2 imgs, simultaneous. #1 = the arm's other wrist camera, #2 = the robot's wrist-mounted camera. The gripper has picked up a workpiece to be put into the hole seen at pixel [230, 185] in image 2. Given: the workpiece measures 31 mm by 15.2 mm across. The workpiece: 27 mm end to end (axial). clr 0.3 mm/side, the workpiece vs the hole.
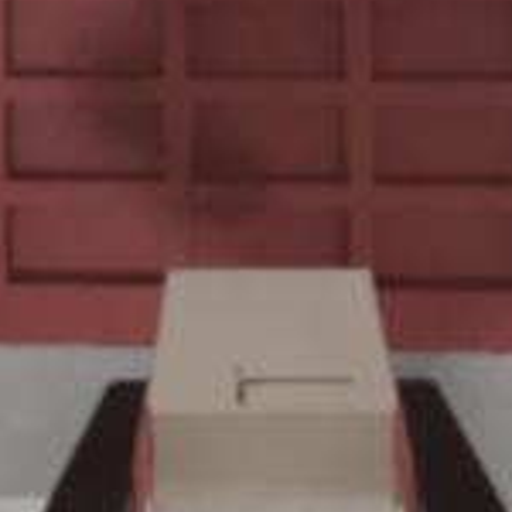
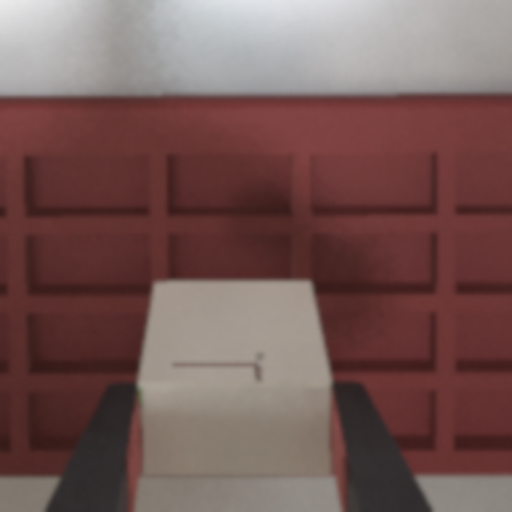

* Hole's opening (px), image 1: (268, 247)
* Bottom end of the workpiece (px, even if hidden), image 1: (269, 315)
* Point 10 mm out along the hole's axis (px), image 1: (268, 280)
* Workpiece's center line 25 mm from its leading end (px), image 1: (272, 451)
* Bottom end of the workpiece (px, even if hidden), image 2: (233, 317)
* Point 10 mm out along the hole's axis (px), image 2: (231, 205)
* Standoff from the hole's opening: 34.3 mm
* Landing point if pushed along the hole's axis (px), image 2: (229, 223)
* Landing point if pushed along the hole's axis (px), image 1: (269, 197)

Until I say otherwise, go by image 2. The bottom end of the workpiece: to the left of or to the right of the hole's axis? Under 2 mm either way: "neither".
neither

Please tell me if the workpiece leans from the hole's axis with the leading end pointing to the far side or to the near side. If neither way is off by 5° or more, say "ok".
ok

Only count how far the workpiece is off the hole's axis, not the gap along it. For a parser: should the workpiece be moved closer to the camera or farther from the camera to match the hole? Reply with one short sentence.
It should be moved closer to the camera.

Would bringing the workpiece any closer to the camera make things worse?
No
